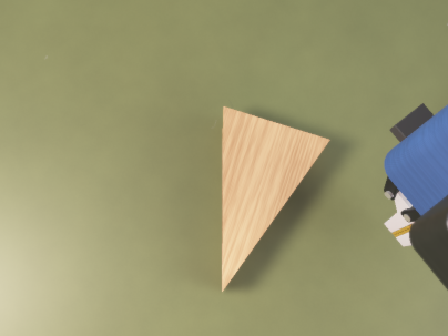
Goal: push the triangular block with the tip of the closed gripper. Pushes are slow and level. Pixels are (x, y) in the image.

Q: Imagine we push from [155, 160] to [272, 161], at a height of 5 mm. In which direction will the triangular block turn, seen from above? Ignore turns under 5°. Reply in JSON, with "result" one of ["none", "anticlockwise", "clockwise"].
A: {"result": "clockwise"}
